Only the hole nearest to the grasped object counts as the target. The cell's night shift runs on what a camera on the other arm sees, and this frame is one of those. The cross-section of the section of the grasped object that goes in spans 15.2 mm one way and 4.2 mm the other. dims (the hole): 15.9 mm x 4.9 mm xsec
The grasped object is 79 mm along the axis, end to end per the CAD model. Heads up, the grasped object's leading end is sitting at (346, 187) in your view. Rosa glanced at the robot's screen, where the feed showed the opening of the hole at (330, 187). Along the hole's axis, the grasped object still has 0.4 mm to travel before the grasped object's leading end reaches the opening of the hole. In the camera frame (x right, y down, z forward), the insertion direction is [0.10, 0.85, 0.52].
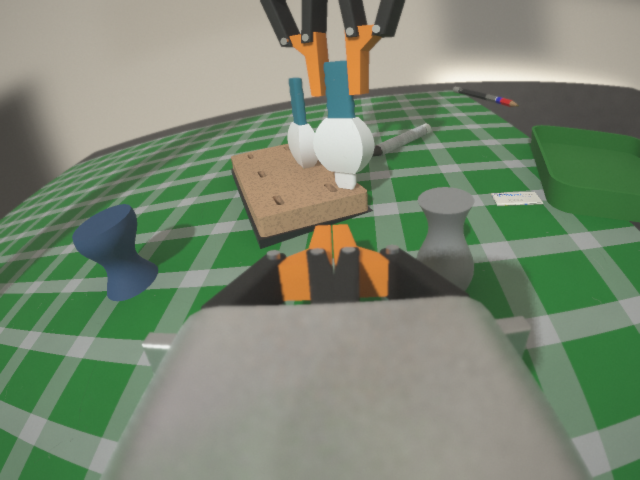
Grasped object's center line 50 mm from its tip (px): (340, 108)
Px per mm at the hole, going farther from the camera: 0.6
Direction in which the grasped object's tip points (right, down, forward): [0.08, 0.89, 0.45]
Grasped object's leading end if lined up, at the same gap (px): (330, 187)
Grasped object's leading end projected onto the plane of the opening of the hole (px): (346, 188)
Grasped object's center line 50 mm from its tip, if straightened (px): (340, 109)

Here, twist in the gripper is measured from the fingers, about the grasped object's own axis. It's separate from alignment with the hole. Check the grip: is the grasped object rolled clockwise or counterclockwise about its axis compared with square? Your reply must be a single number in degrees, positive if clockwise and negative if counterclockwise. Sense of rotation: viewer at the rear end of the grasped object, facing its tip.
6.8

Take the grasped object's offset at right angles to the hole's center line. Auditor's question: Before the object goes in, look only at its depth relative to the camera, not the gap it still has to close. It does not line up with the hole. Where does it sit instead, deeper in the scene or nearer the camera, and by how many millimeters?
Nearer the camera, 3.1 mm

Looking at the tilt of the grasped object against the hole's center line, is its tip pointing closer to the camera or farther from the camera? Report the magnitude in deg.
Closer, 4.8 deg

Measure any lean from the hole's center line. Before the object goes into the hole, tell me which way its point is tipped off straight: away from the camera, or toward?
Toward

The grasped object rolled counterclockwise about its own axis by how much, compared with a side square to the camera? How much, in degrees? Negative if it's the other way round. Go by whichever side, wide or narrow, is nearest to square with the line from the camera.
-33.2

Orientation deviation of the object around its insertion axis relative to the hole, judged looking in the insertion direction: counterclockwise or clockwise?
counterclockwise
